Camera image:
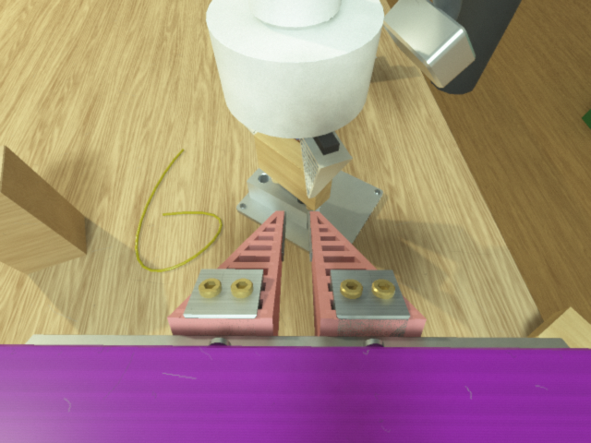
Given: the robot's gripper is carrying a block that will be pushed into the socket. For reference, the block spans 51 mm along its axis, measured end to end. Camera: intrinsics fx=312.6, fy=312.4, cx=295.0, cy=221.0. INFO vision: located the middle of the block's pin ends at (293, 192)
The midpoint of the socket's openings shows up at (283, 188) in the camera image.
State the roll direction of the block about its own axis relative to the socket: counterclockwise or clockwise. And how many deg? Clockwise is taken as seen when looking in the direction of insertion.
11.0° clockwise
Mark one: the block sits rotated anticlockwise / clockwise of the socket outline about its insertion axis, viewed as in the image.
clockwise
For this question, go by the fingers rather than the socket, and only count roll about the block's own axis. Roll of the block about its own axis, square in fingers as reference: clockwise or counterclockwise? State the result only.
Counterclockwise
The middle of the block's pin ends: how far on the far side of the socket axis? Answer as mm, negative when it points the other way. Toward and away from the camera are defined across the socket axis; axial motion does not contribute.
-5
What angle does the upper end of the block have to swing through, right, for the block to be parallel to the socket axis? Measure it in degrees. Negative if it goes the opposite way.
0.1
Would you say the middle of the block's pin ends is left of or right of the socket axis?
Right
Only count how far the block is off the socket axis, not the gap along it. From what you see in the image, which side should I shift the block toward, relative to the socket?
The left
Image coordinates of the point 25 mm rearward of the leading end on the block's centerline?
(293, 173)
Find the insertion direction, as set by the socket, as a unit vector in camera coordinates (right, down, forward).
[0.01, 0.51, 0.86]
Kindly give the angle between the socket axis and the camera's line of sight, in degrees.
37.0
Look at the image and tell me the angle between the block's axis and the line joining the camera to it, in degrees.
36.7
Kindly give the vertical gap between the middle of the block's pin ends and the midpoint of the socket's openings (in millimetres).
0
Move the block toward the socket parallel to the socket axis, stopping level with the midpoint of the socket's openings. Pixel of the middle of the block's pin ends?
(293, 193)
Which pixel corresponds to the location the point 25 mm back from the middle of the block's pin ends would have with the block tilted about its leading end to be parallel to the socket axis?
(293, 173)
